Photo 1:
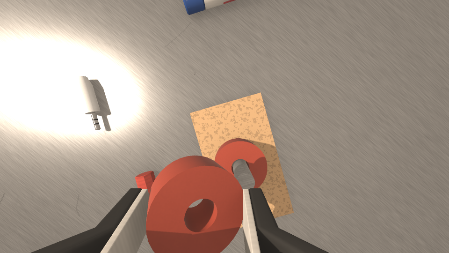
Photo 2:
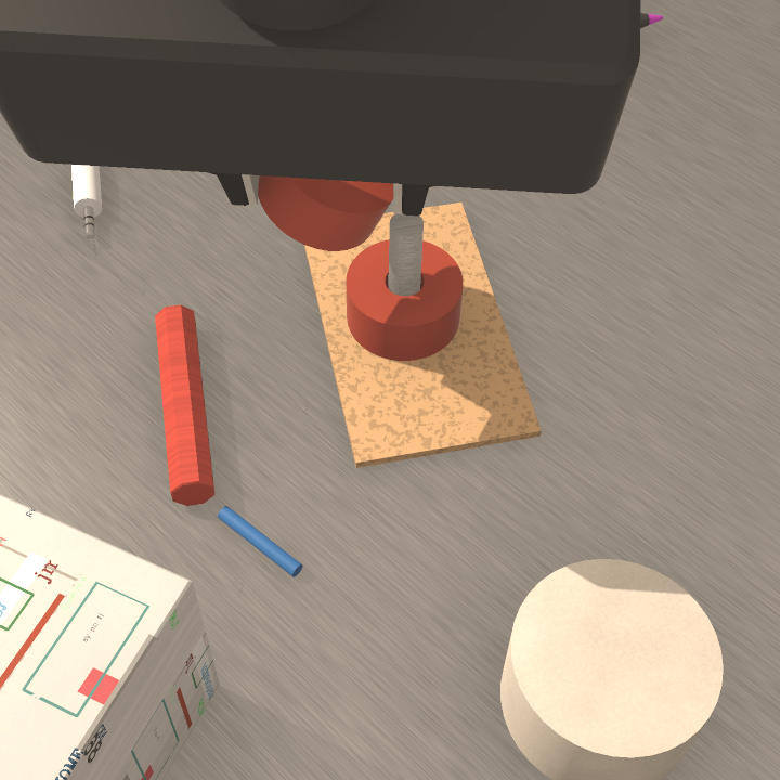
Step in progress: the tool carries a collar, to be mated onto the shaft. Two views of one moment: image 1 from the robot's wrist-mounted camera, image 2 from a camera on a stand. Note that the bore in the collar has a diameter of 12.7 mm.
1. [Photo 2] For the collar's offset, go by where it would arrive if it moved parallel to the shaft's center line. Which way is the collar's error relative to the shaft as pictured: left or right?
Left
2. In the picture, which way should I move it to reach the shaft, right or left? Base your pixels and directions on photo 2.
right
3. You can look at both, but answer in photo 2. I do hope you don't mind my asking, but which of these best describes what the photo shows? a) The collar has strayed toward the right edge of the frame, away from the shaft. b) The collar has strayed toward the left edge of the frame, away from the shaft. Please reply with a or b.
b
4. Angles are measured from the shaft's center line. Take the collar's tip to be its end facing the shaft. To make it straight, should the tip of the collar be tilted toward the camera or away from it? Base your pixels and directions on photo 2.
The tip should be tilted 3° toward the camera.
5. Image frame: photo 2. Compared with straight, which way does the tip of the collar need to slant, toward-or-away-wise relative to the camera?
Toward the camera
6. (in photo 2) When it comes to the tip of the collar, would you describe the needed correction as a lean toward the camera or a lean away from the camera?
Toward
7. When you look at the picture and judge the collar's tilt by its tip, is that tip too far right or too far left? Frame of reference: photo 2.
The tip is too far left.
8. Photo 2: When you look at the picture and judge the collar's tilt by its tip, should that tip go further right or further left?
The tip should go further right.
